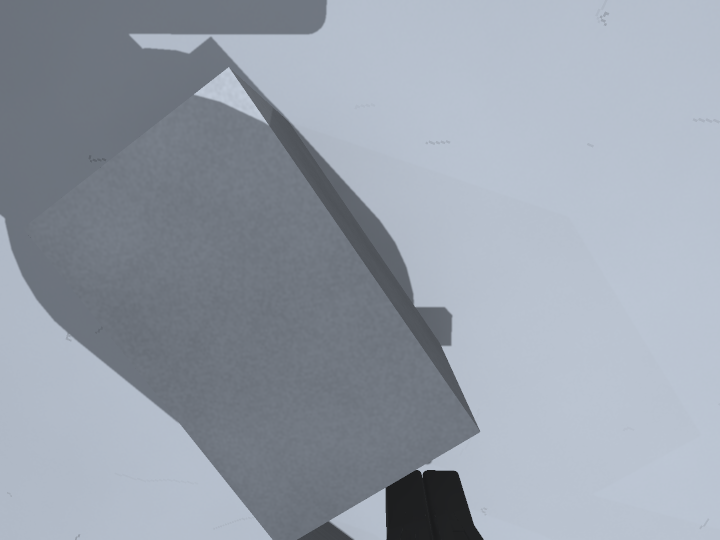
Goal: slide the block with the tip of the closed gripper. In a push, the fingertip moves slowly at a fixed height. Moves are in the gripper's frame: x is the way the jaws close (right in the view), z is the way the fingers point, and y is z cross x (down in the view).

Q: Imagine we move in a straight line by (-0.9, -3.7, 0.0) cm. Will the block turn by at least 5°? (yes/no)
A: yes
